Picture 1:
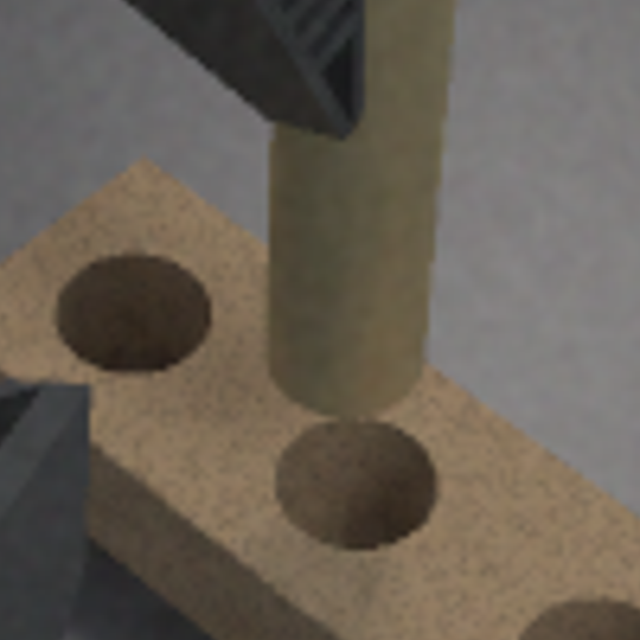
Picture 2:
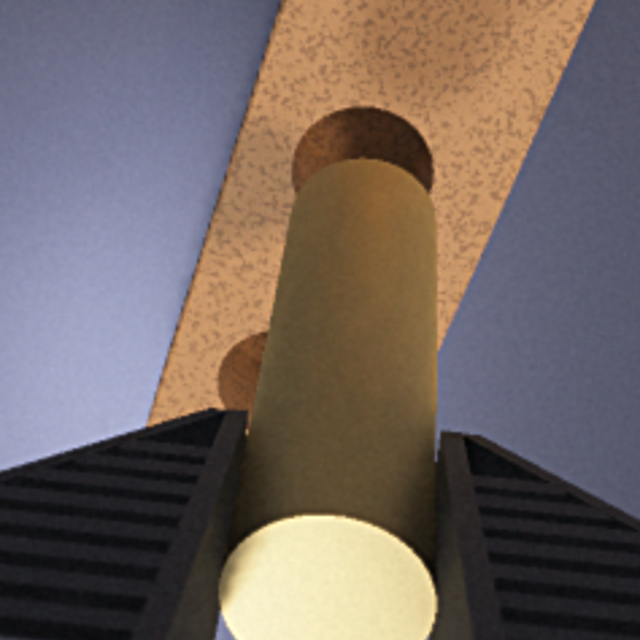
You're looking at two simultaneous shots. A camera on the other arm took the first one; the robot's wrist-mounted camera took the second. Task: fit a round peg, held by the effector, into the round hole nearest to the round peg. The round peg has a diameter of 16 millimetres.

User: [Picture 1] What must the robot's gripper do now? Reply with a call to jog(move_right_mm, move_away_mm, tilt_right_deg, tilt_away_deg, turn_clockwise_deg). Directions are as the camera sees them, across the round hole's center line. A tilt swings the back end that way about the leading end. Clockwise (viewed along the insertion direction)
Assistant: jog(2.0, -1.7, 0, 0, 0)
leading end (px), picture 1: (344,354)
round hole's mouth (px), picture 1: (356,482)
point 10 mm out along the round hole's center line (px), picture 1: (360,423)
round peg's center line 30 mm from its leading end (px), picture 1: (356,150)
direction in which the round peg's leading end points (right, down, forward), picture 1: [-0.01, 0.65, 0.76]
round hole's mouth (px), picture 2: (362,173)
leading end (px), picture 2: (362,225)
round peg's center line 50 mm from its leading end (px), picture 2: (335,509)
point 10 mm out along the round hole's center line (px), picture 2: (358,209)
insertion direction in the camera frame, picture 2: [0.14, -0.52, 0.84]
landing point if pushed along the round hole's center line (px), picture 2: (369,154)
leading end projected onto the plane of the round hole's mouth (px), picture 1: (338,468)
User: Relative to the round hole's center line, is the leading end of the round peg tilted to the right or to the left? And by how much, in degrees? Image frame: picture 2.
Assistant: 0.0°
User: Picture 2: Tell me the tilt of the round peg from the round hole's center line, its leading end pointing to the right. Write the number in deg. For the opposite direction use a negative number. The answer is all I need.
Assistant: 0.0
